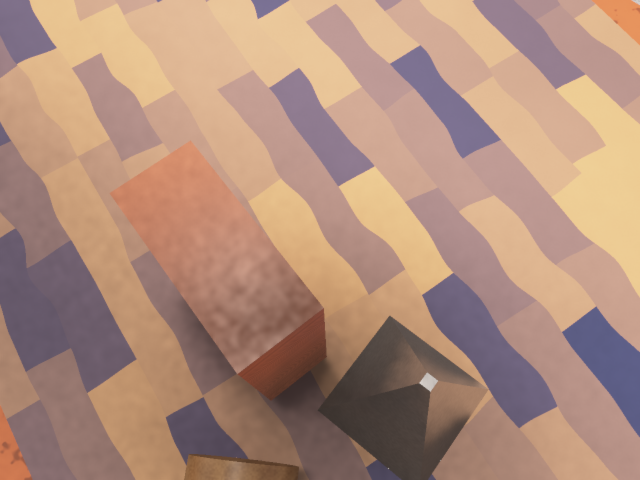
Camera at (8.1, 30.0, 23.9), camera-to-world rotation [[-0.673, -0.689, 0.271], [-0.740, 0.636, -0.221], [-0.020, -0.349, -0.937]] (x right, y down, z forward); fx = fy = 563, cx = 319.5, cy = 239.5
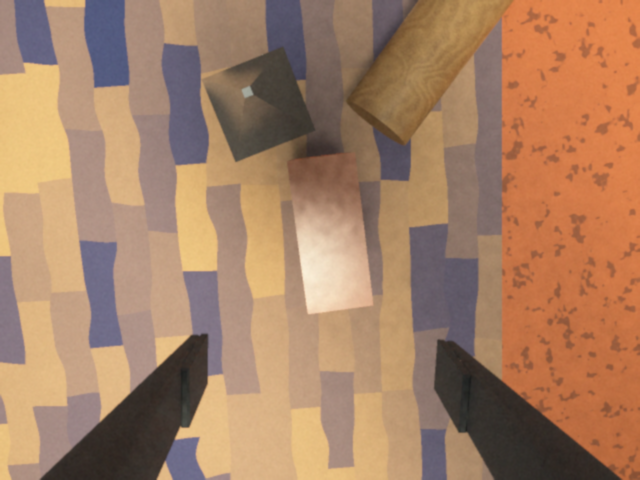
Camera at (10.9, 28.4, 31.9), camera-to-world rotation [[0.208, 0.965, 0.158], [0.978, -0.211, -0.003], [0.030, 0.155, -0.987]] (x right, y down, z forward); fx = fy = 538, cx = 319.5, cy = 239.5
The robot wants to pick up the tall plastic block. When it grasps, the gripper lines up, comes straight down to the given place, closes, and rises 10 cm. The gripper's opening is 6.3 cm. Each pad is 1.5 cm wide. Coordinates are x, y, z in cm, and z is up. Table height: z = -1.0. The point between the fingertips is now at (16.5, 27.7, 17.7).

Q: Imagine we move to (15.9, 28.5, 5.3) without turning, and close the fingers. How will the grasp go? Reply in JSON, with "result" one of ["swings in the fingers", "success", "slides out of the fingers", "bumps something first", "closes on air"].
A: {"result": "success"}

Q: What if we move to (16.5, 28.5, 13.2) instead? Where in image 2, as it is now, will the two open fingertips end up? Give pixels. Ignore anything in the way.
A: (253, 306) and (428, 311)

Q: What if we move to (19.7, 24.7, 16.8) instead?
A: (142, 465) and (350, 469)

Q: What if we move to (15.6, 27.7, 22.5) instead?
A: (149, 406) and (487, 413)
